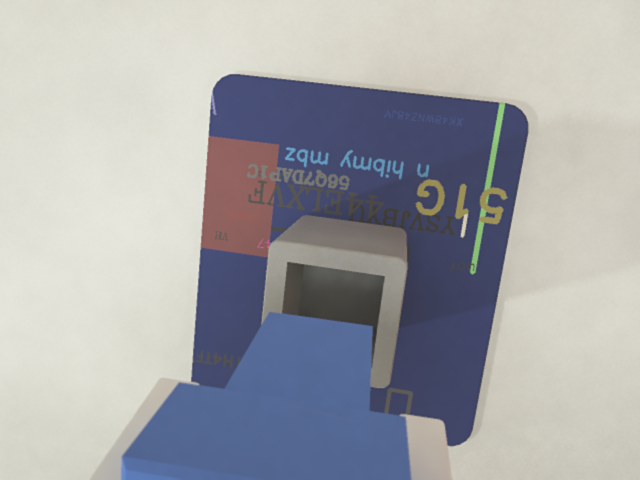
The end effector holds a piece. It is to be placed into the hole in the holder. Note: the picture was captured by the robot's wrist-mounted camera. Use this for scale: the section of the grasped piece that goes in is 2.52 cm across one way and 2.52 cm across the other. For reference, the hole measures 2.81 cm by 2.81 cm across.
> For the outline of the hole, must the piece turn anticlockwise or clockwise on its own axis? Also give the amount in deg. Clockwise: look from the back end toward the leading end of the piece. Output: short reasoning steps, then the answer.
Across its leading end, its midline runs from [264, 359] to [365, 374]
Matched to the hole, that would run from [264, 359] to [365, 374]
So it's rolled about 0°
=> 0°
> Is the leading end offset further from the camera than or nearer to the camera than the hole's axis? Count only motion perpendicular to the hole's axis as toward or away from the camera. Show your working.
Leading end at [315, 367], hole at [329, 315]
Gap along the axis ≈ 25.4 mm
Pushed straight in, it lands at [328, 331]
Its miss has a component of 15.2 px further from the camera
Scale that way ≈ 3.26 px/mm
Offset = 15.2 / 3.26 = 4.7 mm
=> further
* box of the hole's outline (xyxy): [277, 261, 385, 368]
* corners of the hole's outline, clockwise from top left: [287, 261], [385, 276], [371, 368], [277, 353]
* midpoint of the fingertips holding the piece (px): [295, 438]
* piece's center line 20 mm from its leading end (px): [304, 406]
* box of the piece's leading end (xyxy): [260, 311, 372, 421]
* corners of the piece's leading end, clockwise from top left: [269, 311], [372, 326], [359, 421], [260, 405]
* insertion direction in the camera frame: [0.14, -0.19, 0.97]
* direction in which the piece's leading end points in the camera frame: [0.10, -0.20, 0.97]
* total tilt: 2°
